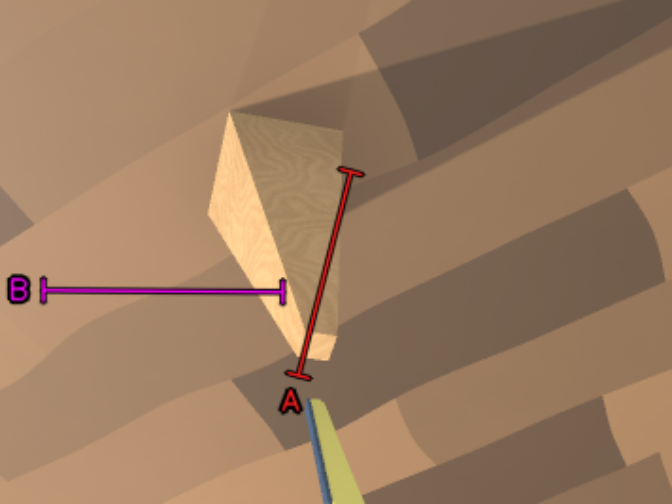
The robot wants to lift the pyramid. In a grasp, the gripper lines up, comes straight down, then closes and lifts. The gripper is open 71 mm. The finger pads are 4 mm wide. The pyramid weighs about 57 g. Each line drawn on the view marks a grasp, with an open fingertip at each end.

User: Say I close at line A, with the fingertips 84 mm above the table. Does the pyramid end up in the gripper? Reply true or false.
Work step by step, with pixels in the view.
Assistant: Open fingertips: (298, 375) and (350, 171)
Way in: clear.
The fingers overlap it by 26 mm from their tips.
Width at the pads: 17 mm
Once gripped, the pads press on it about 10° from head-on.
Weight: about 57 g
Center of mass: (282, 210), 5 mm horizontally from the middle of where it's gripped
The pads can hold that.
Answer: true
